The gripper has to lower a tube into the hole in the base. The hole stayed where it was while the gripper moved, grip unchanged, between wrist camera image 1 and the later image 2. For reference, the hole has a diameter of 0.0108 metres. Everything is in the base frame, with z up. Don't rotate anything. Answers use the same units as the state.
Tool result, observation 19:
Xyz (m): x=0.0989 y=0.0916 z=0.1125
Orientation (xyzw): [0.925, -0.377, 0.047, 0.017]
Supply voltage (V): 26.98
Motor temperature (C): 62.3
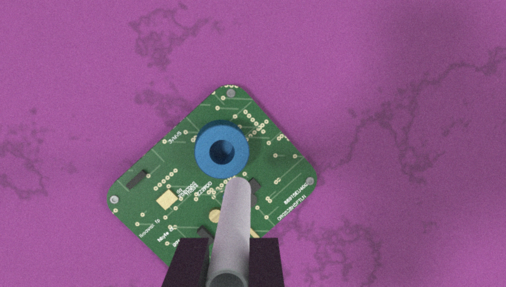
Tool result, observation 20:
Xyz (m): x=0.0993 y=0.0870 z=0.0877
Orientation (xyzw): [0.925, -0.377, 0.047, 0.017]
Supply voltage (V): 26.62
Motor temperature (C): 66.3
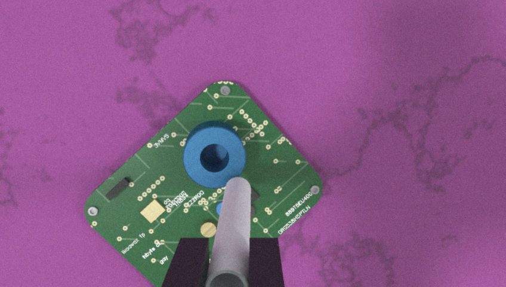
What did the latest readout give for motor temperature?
66.3 C

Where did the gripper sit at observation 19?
x=0.0989 y=0.0916 z=0.1125
